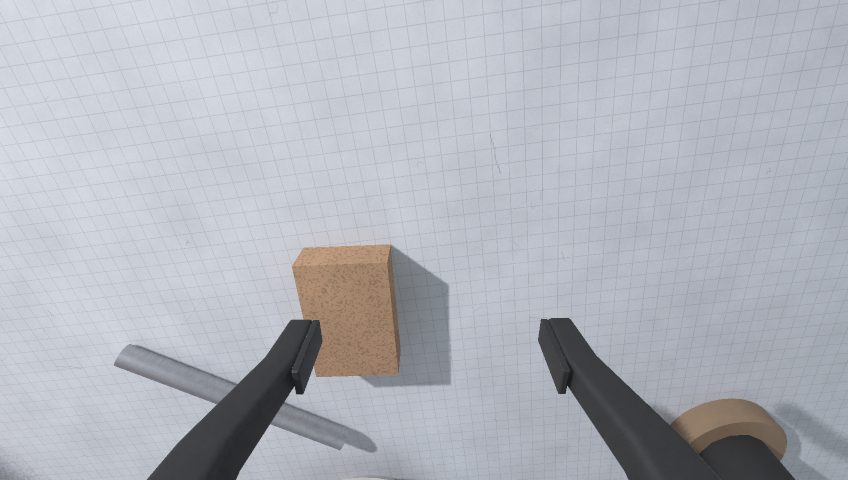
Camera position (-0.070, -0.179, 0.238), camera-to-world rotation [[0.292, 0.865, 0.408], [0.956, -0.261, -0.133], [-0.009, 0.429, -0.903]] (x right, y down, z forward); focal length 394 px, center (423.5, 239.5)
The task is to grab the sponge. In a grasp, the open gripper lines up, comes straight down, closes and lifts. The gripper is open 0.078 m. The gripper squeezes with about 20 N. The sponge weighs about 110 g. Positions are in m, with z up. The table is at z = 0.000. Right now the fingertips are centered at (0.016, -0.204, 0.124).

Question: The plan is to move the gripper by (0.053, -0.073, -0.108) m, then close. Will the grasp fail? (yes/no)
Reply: no

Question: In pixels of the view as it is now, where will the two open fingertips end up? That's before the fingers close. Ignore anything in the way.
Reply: (293, 314) and (406, 313)
